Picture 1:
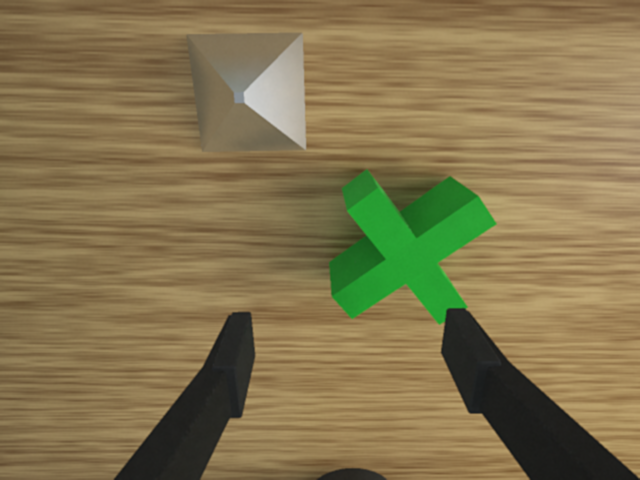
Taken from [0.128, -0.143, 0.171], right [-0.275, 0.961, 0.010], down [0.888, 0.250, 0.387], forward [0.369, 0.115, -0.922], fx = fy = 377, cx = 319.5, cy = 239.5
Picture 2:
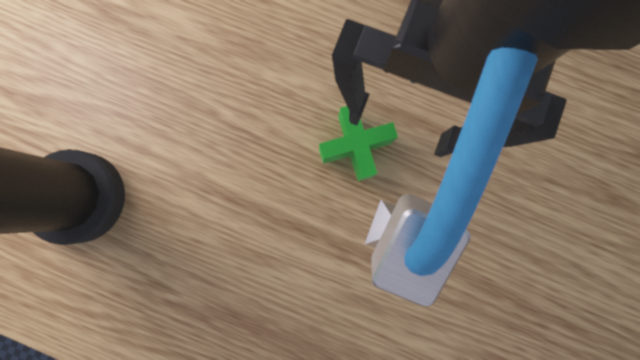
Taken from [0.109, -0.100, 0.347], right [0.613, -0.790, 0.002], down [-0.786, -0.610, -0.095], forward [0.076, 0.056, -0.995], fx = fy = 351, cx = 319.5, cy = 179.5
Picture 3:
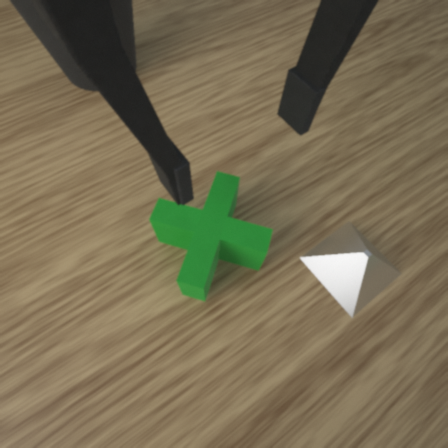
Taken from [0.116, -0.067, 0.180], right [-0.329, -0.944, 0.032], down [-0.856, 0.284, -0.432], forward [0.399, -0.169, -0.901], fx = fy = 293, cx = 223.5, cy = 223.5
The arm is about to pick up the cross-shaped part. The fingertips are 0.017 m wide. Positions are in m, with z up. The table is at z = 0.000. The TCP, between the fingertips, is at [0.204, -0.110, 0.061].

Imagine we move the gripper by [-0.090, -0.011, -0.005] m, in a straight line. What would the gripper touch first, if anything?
Nothing

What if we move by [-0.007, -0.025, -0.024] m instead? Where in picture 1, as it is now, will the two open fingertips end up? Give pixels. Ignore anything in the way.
[205, 269] and [374, 266]

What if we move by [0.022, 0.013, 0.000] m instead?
[274, 388] and [451, 385]
